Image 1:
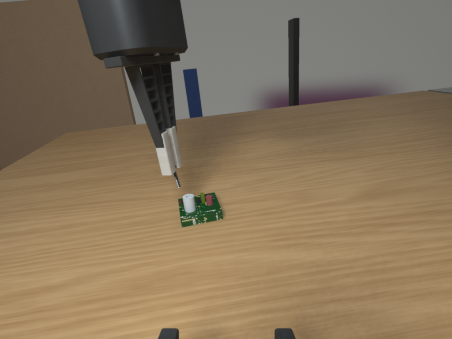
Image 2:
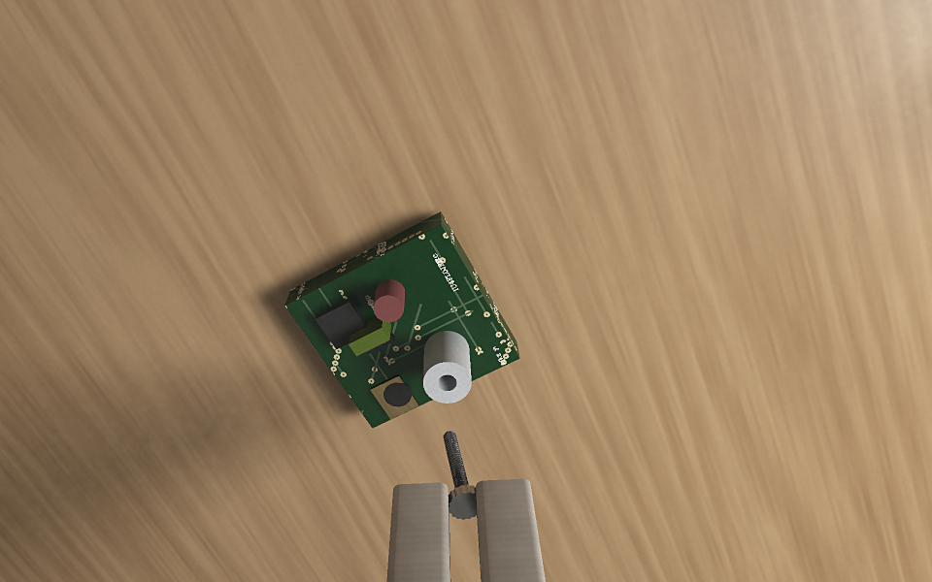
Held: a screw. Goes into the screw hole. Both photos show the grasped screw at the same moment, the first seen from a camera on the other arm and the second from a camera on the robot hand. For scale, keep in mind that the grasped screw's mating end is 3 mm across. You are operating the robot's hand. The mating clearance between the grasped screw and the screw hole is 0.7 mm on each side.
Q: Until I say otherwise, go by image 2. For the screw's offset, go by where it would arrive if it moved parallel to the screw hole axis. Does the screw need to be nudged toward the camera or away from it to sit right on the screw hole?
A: Toward it
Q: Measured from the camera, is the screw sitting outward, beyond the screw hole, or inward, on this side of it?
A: Outward
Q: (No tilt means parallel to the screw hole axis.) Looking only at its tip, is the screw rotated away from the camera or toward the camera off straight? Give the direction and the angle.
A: Toward the camera, 3.9°
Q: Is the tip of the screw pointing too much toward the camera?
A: Yes
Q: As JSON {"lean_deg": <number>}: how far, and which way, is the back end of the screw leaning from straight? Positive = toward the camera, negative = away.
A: {"lean_deg": -3.9}
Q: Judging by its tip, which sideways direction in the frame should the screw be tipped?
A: Right
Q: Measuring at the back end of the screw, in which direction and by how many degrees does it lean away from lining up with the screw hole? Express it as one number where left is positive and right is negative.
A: -7.8°
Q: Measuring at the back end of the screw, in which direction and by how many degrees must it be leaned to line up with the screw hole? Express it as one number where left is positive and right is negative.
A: +7.8°
